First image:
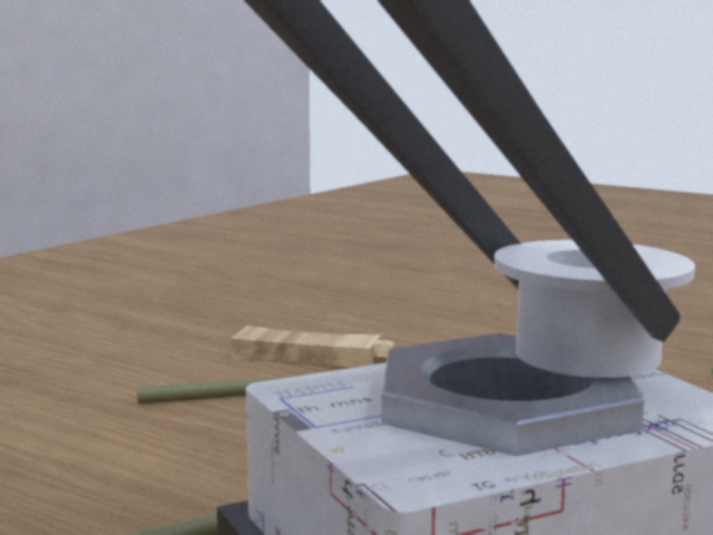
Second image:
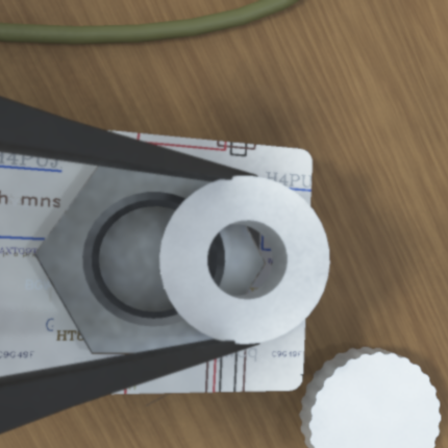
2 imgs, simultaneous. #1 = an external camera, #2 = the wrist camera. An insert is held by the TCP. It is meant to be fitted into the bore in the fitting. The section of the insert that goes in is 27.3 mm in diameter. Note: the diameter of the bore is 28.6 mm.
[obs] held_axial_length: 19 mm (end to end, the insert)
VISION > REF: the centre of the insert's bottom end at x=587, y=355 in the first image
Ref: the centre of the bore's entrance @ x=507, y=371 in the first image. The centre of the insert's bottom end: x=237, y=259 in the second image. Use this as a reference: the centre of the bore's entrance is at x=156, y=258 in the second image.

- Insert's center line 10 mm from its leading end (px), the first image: x=590, y=304
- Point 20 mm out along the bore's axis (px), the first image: x=510, y=265
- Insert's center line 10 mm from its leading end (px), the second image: x=242, y=259
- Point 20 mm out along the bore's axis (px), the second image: x=156, y=258
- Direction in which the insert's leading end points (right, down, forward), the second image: [-0.34, 0.02, 0.94]
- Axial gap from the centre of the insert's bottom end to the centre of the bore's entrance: 0.4 mm
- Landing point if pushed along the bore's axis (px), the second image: x=236, y=259
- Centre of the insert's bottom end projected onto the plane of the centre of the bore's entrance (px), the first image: x=587, y=357

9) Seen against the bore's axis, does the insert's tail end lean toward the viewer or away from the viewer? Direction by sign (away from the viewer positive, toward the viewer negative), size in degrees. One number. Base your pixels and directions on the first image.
+1

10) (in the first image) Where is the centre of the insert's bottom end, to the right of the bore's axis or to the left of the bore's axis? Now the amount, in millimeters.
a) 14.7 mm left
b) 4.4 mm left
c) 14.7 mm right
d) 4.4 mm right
c

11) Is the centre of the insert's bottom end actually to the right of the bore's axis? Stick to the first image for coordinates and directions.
Yes

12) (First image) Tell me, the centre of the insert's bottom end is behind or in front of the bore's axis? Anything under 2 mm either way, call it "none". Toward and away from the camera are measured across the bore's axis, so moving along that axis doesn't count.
Behind

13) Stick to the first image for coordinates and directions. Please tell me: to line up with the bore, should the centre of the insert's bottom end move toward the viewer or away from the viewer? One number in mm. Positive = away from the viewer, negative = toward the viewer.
-11.6
